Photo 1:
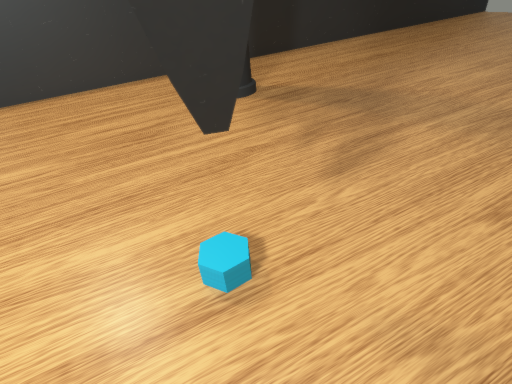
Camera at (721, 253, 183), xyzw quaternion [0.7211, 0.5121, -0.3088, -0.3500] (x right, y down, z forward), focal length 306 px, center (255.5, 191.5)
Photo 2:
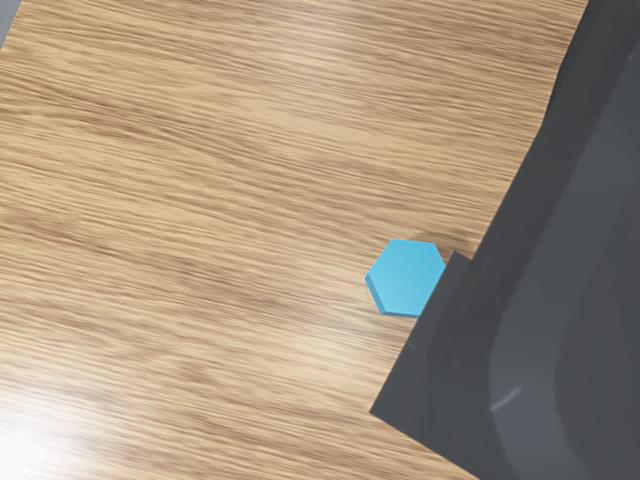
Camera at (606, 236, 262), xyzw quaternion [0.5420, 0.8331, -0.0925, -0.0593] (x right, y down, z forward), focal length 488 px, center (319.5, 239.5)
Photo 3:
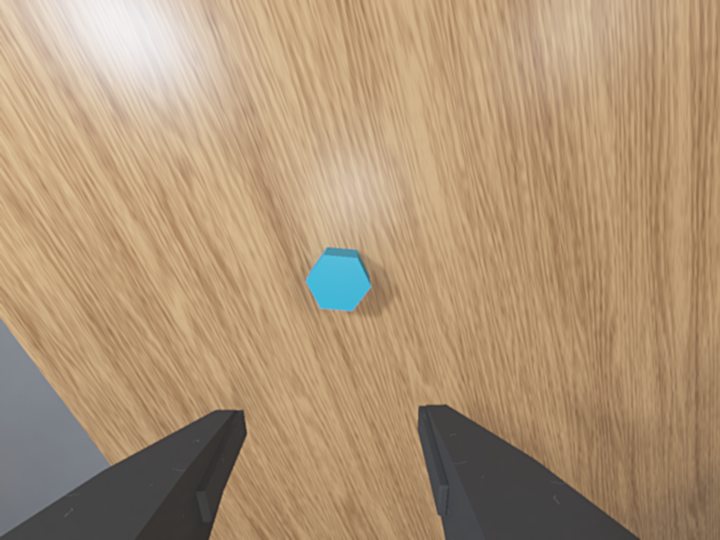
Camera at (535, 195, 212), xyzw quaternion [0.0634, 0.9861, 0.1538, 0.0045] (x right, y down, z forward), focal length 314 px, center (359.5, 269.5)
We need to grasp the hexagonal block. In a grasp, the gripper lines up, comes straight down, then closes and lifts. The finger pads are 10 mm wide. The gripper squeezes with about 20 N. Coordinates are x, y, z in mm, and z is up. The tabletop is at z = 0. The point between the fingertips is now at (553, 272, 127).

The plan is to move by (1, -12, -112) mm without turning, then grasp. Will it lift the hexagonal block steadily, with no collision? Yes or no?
Yes
